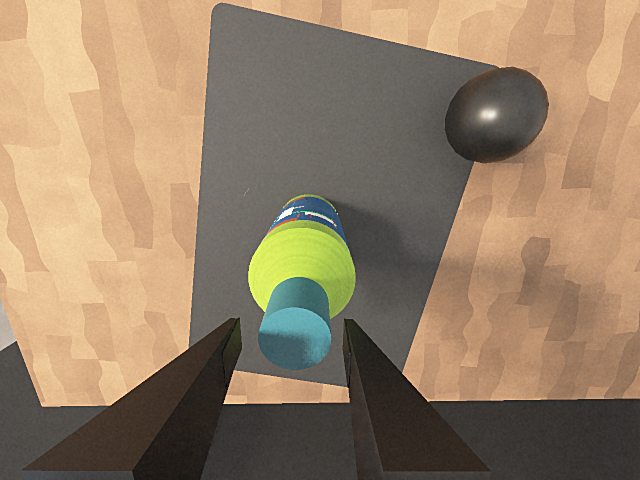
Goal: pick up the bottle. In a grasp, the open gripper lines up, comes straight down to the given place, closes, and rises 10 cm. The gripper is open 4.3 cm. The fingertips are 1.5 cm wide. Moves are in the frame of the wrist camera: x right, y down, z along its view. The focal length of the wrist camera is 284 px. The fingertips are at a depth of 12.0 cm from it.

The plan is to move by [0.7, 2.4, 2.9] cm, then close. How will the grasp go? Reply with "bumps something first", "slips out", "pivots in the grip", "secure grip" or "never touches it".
never touches it

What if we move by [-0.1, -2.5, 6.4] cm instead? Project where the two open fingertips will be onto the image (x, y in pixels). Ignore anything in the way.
[266, 261] and [333, 262]

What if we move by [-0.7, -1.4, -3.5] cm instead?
[185, 324] and [330, 325]

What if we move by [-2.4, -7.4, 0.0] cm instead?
[183, 156] and [286, 158]

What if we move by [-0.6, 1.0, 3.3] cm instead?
[246, 331] and [326, 331]

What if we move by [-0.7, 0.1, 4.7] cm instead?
[252, 308] and [325, 308]

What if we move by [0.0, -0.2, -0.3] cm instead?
[239, 330] and [343, 331]

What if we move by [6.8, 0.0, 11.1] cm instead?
[362, 288] and [415, 288]

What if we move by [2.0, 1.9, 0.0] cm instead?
[288, 377] and [390, 378]
